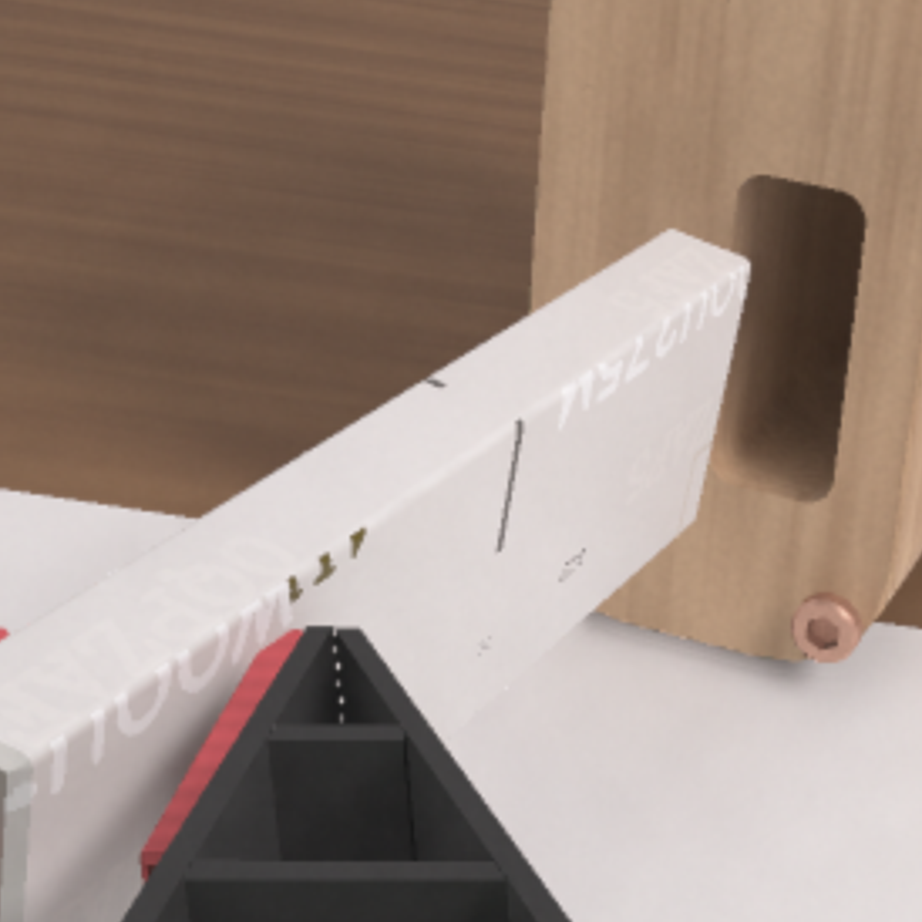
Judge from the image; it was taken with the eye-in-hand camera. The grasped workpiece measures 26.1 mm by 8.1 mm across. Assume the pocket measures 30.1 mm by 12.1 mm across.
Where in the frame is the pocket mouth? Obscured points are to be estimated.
(785, 342)
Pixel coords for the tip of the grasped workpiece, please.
(684, 376)
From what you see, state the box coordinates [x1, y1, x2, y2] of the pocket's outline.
[707, 169, 869, 508]
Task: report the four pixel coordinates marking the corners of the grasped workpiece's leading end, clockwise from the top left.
(677, 235), (746, 262), (691, 510), (627, 482)
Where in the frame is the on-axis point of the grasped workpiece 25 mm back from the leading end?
(532, 490)
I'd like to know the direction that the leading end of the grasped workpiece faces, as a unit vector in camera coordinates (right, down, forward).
[0.37, -0.35, 0.86]
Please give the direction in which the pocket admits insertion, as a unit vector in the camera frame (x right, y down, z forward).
[0.26, -0.32, 0.91]
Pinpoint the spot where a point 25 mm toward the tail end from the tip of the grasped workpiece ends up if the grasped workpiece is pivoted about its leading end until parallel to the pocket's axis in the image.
(563, 483)
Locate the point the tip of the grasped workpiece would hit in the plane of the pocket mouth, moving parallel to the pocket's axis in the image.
(731, 335)
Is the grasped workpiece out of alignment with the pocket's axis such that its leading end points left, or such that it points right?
Right
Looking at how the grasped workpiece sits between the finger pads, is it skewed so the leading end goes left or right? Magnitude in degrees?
22 degrees right
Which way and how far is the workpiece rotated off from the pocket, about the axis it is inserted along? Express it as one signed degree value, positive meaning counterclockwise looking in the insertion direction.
-8°
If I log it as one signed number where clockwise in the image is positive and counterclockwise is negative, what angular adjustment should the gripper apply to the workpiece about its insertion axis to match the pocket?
-8°
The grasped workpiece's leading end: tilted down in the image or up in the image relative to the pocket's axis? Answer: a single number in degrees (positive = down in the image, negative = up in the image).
-2
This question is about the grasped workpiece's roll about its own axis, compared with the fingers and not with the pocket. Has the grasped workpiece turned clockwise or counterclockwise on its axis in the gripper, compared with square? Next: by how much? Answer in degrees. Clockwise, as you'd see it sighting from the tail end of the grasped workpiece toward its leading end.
14 degrees clockwise
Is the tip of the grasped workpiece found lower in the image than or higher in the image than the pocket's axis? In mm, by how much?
0.2 mm higher
